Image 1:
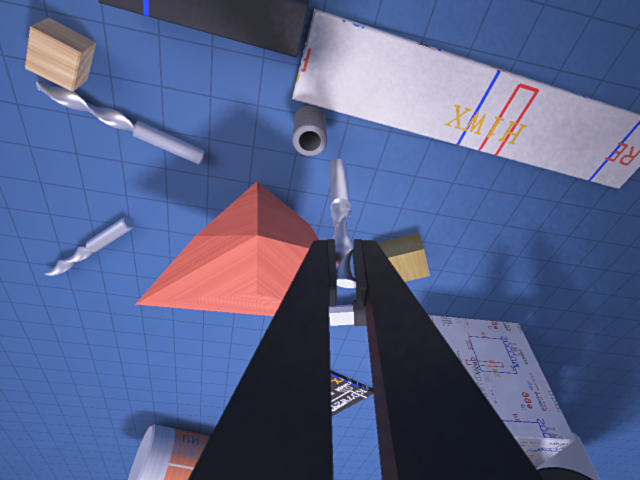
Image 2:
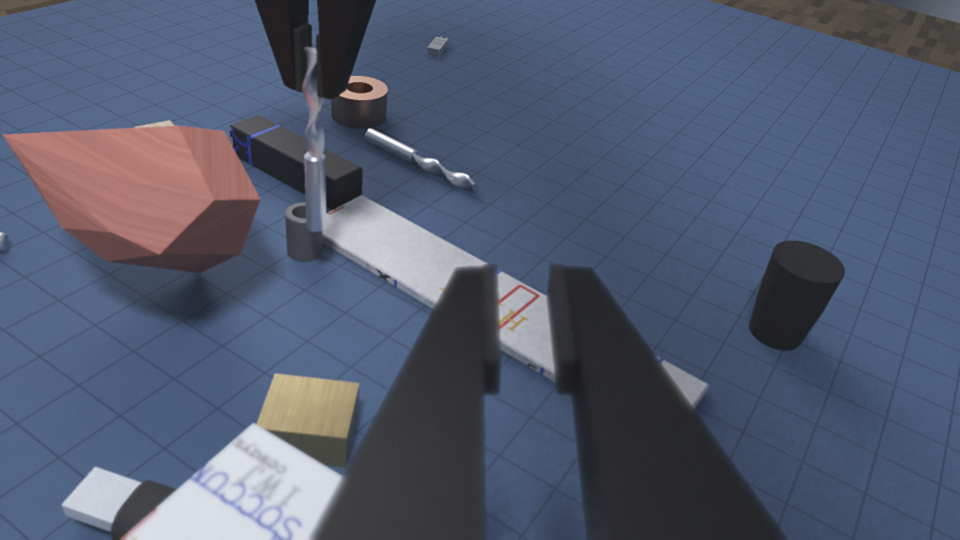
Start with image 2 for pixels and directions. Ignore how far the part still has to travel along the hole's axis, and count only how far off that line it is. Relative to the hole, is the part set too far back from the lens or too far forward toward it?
Too far forward toward the lens, 14 mm.

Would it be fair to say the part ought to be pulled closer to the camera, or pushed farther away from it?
pushed

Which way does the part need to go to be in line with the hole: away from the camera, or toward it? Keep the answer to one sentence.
It needs to go away from the camera.

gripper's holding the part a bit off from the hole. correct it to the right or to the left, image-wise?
to the left

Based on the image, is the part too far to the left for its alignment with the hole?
No

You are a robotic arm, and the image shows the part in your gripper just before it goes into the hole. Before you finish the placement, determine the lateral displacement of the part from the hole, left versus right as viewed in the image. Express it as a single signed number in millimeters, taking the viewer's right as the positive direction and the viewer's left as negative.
+4 mm

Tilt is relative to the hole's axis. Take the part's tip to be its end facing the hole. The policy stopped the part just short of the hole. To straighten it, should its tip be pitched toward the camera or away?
Its tip should be pitched away from the camera.

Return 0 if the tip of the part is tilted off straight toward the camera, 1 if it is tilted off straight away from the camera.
0
